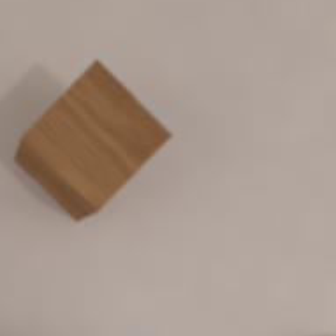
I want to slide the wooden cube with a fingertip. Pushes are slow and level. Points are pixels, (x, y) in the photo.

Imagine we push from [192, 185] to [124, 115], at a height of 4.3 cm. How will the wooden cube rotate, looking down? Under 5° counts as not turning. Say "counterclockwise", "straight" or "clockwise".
counterclockwise
